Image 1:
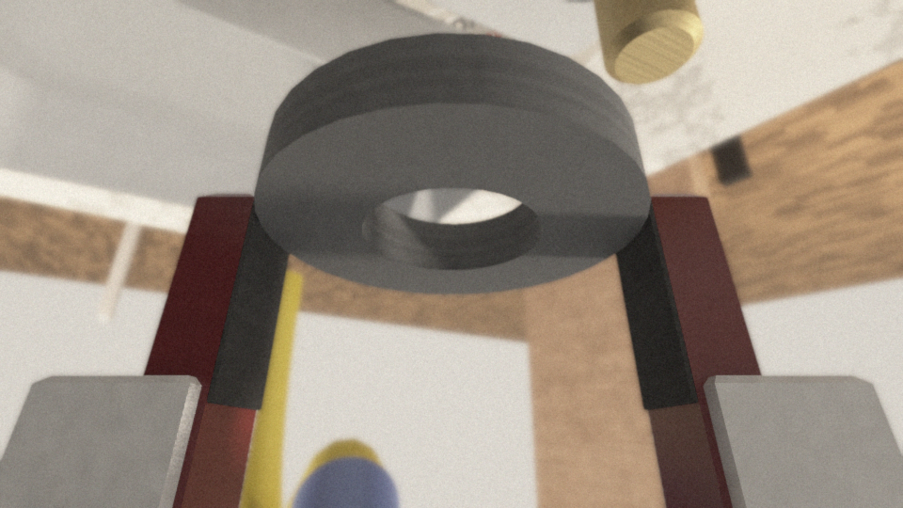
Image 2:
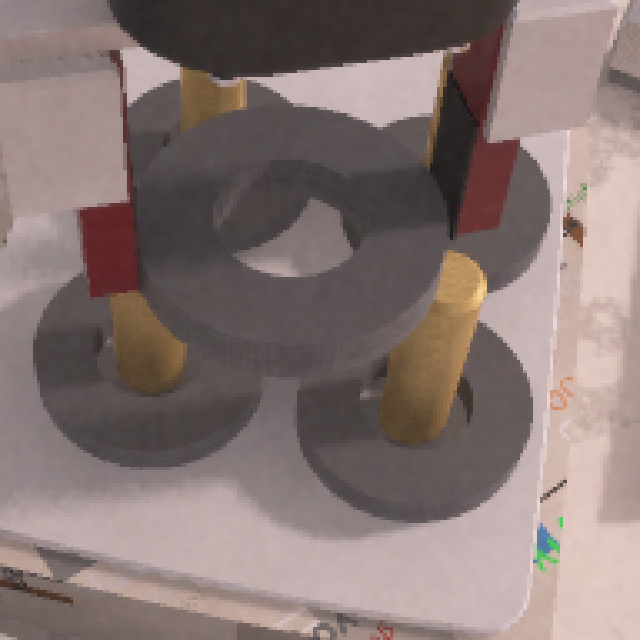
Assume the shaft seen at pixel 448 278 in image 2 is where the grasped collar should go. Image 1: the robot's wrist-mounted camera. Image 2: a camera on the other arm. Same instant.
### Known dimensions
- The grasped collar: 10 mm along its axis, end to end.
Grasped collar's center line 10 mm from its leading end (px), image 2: (290, 216)
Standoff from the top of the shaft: 25.4 mm
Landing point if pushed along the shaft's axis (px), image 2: (281, 322)
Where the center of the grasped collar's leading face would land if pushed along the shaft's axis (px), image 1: (453, 69)

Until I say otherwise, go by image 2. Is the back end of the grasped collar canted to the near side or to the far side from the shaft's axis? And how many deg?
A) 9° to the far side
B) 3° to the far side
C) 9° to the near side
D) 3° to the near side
B
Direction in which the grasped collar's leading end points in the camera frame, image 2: [-0.04, 0.77, 0.64]

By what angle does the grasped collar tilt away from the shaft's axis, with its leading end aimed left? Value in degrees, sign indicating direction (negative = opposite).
-1
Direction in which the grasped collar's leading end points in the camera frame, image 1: [0.00, -0.91, 0.42]
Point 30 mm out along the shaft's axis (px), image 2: (470, 190)
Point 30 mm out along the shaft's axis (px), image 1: (685, 200)
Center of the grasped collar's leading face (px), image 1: (452, 183)
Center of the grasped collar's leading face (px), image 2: (287, 250)
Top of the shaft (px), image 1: (653, 58)
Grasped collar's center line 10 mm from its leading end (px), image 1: (452, 236)

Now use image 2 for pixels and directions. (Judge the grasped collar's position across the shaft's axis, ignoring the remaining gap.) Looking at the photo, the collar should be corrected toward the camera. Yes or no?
No
